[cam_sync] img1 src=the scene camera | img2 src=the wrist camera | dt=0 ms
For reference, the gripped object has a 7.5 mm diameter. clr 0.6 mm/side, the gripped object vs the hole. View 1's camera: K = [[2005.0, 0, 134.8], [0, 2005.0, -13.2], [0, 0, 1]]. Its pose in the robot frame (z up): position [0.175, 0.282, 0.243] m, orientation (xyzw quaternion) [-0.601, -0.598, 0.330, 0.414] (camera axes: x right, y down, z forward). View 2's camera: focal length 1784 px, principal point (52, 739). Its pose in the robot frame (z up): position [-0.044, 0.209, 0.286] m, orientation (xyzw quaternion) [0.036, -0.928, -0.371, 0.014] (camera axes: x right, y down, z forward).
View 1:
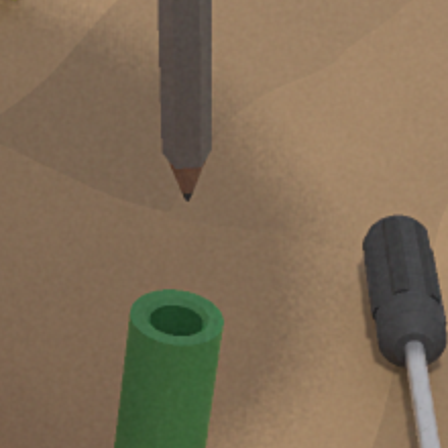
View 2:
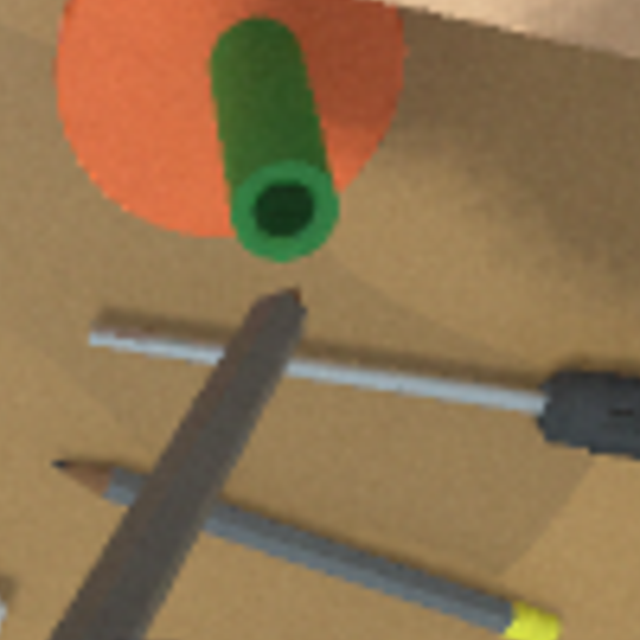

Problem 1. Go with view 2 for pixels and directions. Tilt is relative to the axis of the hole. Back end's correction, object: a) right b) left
a
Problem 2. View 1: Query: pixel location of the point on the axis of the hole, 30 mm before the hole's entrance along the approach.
(198, 154)
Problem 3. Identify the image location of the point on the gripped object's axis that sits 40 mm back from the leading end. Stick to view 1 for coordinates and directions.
(184, 16)
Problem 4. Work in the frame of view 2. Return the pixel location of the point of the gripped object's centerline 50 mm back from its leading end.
(208, 443)
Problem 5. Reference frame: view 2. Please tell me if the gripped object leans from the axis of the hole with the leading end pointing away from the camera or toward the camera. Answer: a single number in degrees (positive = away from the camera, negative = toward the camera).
14.1
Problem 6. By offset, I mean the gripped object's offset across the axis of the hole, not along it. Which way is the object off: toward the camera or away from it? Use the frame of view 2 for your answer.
Toward the camera, 1.1 mm.
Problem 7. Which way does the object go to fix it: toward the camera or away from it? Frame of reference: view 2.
Away from the camera, 1.1 mm.
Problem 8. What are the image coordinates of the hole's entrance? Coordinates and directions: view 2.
(285, 212)
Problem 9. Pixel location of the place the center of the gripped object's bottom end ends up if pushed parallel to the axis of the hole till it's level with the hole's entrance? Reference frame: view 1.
(171, 319)
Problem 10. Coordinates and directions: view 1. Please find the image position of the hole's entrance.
(176, 316)
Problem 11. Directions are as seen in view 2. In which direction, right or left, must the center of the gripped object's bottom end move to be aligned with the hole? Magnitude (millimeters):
Right, 0.5 mm
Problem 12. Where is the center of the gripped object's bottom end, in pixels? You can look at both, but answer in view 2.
(295, 288)
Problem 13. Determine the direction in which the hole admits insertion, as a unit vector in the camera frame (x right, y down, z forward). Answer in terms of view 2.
[0.00, -0.69, 0.72]
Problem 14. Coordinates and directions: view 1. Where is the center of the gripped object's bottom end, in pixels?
(187, 199)
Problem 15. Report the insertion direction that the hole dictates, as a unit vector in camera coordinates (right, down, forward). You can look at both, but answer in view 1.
[-0.10, 0.89, 0.44]
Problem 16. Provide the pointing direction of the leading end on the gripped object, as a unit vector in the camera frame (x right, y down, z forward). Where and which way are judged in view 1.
[0.03, 0.71, 0.70]
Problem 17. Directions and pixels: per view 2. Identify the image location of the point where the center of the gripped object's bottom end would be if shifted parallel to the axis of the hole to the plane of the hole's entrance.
(279, 206)
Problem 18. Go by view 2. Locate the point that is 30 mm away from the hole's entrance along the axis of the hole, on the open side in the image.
(307, 325)
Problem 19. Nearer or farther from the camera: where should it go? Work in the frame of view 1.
farther
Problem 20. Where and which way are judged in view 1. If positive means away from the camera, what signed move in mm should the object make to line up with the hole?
+1.0 mm
